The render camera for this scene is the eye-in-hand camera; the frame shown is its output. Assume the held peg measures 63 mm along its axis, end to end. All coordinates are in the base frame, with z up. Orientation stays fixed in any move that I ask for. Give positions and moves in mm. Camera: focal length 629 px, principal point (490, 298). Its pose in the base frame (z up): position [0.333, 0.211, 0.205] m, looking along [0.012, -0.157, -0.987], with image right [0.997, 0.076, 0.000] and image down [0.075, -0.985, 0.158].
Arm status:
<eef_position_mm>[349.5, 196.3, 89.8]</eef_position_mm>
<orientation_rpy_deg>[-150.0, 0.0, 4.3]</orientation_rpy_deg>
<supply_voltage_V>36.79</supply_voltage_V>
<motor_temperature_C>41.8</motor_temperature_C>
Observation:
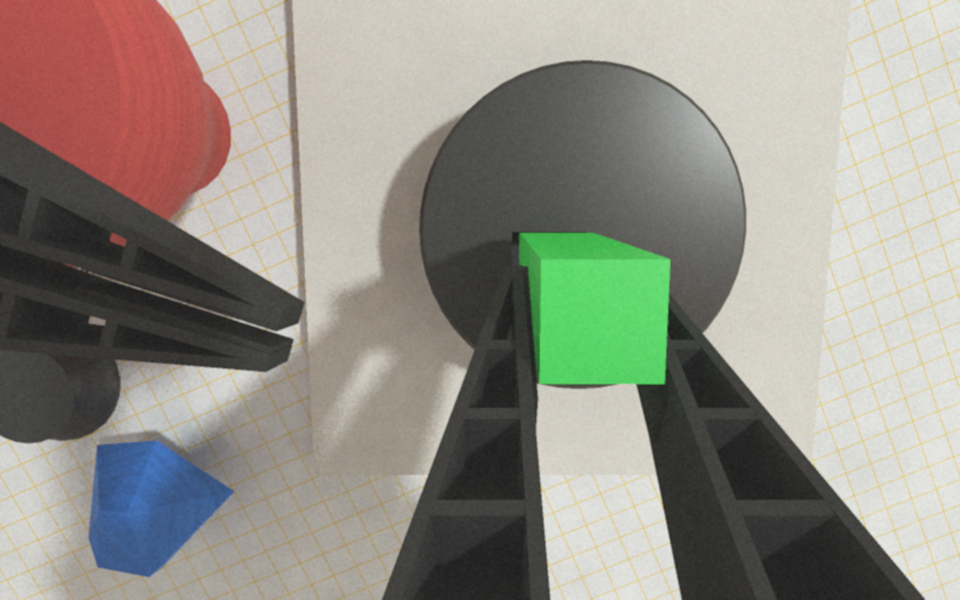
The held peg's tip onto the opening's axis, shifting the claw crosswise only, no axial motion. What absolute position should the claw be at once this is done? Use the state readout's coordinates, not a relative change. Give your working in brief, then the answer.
Now at [349.5, 196.3, 89.8]
Move by [-0.5, -1.2, 0.0]
x: 349.5 - 0.5 = 349.0
y: 196.3 - 1.2 = 195.1
z: 89.8 + 0.0 = 89.8
Answer: [349.0, 195.1, 89.8]
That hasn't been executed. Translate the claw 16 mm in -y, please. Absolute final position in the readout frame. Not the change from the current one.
[349.5, 180.3, 89.8]
